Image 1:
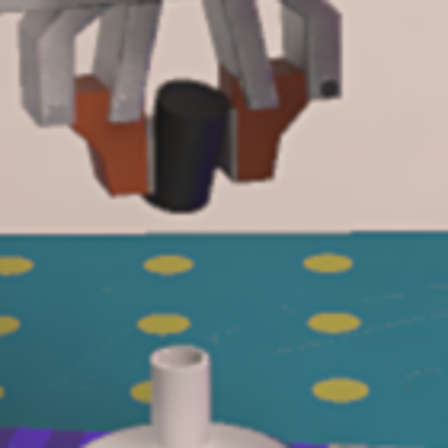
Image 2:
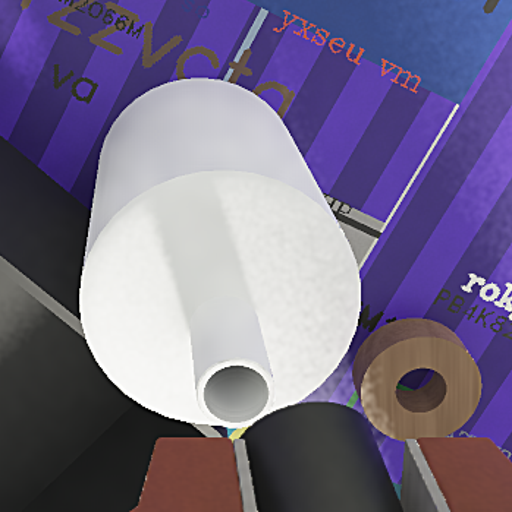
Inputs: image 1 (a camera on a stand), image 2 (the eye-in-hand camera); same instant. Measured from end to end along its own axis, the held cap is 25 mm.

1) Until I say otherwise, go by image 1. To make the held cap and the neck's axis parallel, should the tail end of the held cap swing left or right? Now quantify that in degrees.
Left, 11 degrees
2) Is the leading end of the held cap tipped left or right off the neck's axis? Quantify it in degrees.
Left, 11 degrees
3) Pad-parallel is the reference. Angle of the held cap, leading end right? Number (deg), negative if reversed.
-7
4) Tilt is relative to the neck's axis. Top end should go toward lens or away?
away
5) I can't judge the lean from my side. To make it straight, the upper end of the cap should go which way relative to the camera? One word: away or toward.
away
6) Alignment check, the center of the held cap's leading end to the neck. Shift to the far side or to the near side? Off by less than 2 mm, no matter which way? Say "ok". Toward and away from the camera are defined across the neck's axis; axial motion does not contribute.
Near side
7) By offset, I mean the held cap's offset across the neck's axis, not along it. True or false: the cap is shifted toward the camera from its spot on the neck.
False
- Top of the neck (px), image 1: (180, 357)
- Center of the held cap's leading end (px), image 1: (173, 194)
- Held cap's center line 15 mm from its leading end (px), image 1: (185, 137)
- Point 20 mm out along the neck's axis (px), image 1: (178, 272)
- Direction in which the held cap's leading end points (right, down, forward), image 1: [-0.20, 0.79, 0.58]
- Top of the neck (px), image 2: (236, 394)
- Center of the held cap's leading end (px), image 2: (301, 446)
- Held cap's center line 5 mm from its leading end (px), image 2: (313, 486)
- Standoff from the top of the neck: 32.6 mm
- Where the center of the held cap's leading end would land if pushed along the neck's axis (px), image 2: (262, 303)
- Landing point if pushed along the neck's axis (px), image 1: (176, 329)
